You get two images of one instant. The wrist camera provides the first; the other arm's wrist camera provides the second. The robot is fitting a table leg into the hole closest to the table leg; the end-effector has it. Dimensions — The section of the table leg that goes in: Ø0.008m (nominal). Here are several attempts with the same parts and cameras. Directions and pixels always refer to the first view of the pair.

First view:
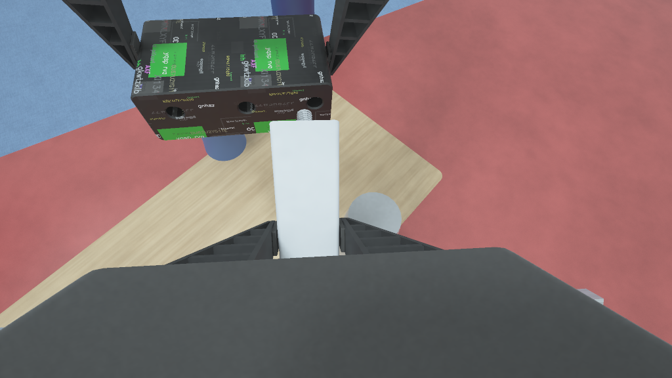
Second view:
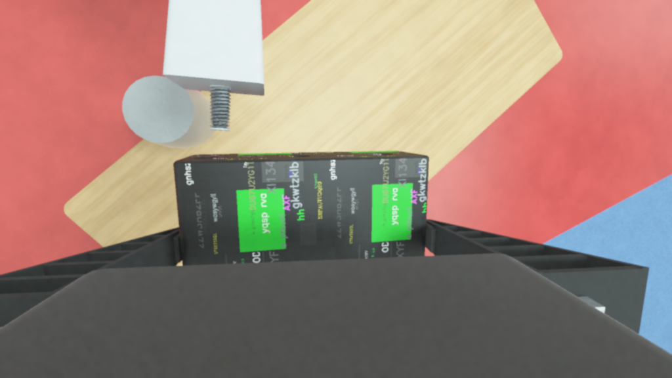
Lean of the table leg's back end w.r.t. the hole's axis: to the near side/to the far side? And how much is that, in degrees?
far side, 2°
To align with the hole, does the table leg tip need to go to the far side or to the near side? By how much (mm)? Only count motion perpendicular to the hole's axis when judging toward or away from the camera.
far side, 5.6 mm
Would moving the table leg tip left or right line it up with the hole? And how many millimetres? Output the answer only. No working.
right, 6.4 mm
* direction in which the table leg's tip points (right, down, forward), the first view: [-0.07, -0.91, 0.42]

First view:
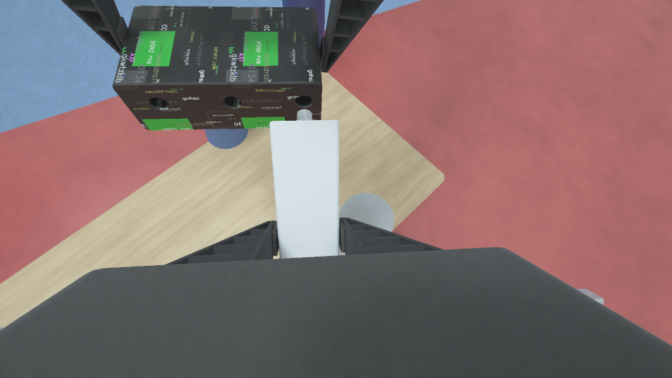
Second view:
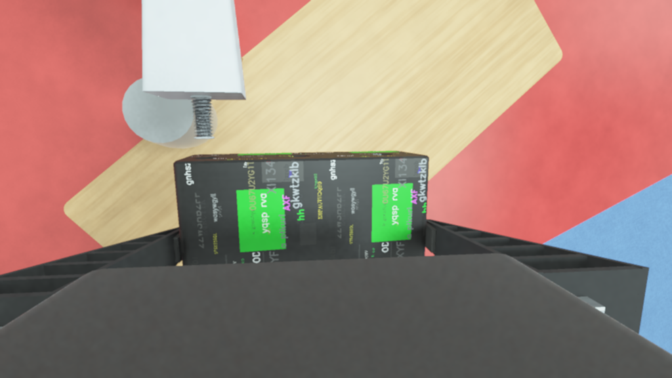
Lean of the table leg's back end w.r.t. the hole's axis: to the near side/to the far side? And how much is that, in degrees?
0°
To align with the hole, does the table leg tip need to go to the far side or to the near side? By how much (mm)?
0.0 mm
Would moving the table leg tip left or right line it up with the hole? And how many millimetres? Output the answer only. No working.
0.0 mm
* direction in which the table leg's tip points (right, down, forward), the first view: [-0.07, -0.91, 0.42]
